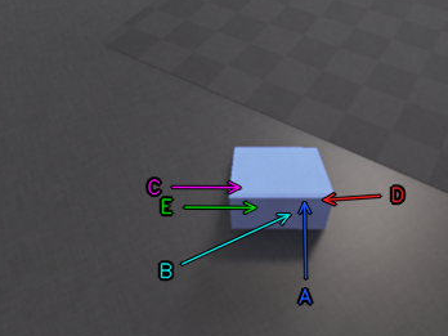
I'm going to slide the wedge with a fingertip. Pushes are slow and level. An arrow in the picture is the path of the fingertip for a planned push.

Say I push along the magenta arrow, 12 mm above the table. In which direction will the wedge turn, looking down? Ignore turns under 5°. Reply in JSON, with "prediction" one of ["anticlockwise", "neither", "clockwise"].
{"prediction": "neither"}
